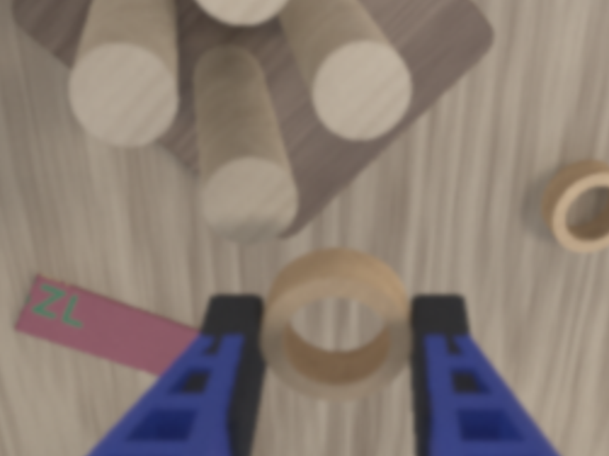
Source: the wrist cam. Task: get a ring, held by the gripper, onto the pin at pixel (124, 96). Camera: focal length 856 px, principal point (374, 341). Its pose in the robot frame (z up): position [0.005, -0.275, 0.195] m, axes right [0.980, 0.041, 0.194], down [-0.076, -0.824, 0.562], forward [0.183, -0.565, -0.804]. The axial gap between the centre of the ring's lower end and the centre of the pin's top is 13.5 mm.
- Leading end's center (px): (337, 309)
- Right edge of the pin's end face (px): (176, 91)
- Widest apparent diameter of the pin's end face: 112 px
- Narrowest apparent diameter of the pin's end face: 100 px
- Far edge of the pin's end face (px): (134, 146)
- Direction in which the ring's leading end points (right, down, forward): [-0.01, -0.57, 0.82]
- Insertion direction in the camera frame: [-0.19, -0.56, 0.80]
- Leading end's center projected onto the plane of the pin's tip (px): (325, 267)

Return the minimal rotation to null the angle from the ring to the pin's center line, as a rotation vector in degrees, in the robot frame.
[0, 10, 0]

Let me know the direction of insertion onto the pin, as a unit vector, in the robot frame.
[0.00, 0.00, -1.00]

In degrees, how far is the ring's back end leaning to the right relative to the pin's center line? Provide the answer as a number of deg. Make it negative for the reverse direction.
-10

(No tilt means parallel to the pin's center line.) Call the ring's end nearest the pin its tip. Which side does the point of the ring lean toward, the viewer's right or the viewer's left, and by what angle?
The viewer's right, 10°

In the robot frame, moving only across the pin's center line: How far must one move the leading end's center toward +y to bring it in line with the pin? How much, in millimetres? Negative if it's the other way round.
+30

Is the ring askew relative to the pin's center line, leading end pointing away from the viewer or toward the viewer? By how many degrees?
1° away

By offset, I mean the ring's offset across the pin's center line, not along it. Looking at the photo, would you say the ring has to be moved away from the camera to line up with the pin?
No

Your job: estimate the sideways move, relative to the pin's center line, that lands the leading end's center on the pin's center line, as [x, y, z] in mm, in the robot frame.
[-29.6, 30.4, 0.0]
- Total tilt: 10°
